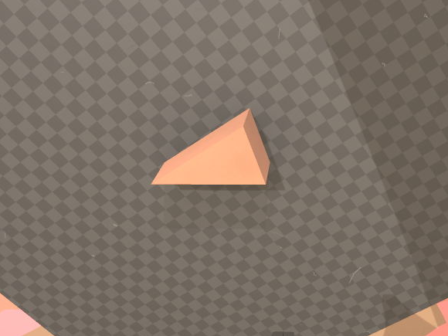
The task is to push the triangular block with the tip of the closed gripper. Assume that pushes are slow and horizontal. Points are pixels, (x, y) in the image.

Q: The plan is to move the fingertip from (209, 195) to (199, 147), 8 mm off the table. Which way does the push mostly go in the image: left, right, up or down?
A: up

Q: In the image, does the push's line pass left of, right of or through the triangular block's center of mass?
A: Left of it

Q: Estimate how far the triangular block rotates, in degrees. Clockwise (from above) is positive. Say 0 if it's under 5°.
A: 33
